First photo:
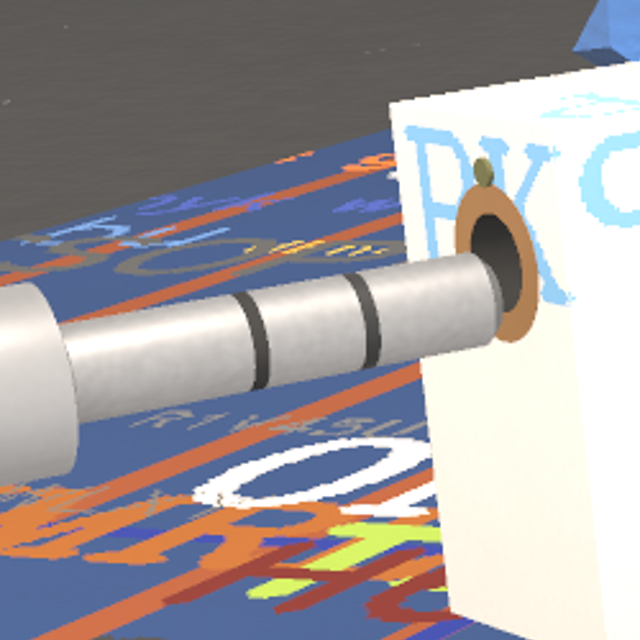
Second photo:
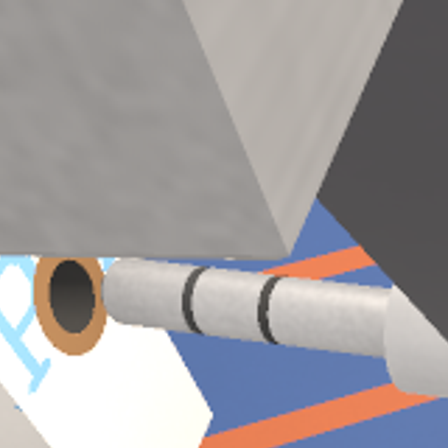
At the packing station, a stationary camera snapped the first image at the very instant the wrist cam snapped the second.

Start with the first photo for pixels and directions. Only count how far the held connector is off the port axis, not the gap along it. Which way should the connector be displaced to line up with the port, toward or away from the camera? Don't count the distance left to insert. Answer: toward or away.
away
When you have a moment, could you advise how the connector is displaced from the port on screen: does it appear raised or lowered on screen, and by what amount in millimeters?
Lowered, 2.1 mm
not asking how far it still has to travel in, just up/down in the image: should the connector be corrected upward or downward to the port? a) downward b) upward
b
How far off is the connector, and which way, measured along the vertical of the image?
2.1 mm toward the bottom
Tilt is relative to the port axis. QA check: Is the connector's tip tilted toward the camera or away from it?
The tip is tilted 7.1° toward the camera.
